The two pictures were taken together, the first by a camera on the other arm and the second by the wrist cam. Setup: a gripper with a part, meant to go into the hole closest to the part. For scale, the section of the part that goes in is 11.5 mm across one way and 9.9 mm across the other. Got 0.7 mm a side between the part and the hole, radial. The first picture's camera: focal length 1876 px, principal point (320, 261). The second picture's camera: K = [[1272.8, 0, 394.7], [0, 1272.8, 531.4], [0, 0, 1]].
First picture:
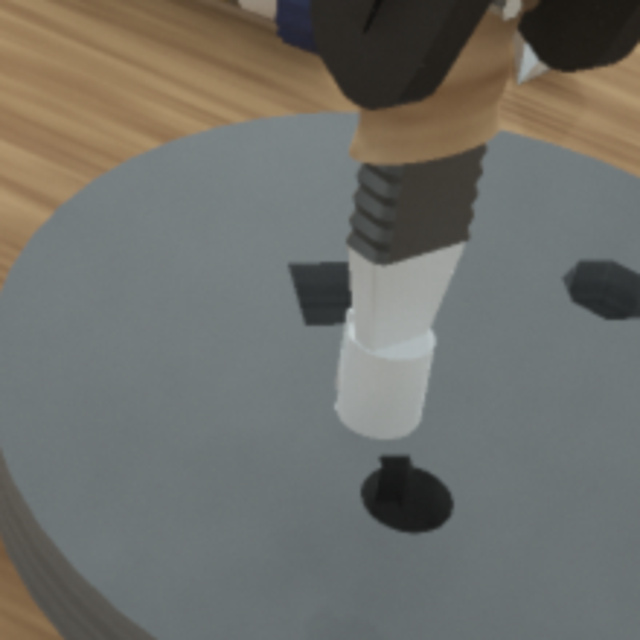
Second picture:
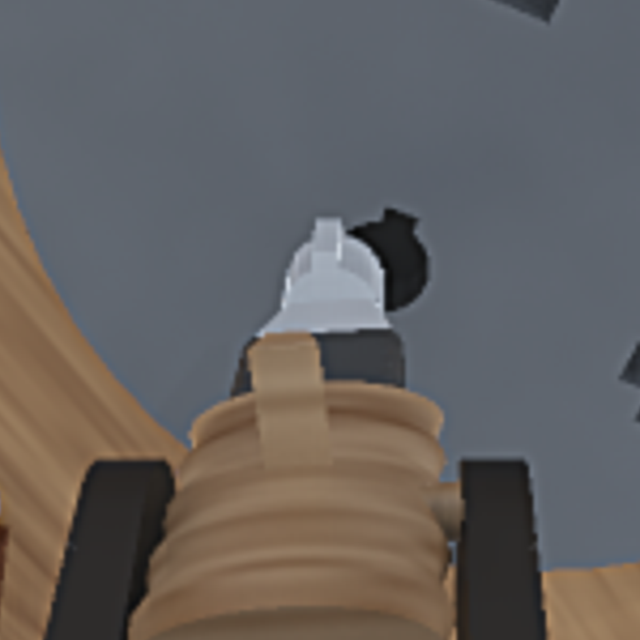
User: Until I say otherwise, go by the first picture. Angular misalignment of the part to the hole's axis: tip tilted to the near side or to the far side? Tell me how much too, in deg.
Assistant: 7.2 deg to the near side

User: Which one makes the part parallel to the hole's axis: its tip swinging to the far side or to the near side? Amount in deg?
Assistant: 7.2 deg to the far side

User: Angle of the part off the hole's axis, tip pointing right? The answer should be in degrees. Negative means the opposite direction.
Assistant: 2.6

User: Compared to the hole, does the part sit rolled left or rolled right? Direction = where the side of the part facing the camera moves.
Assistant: Right
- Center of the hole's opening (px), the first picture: (407, 498)
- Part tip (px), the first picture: (377, 414)
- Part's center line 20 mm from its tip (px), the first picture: (403, 269)
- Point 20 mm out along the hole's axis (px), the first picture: (438, 376)
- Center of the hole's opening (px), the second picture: (380, 268)
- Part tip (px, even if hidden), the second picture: (335, 279)
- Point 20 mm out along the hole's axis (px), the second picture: (367, 353)
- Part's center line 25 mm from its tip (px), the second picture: (323, 372)
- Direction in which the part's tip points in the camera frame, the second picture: [0.00, -0.50, 0.87]
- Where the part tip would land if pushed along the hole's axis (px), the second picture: (345, 233)
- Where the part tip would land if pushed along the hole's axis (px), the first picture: (361, 485)
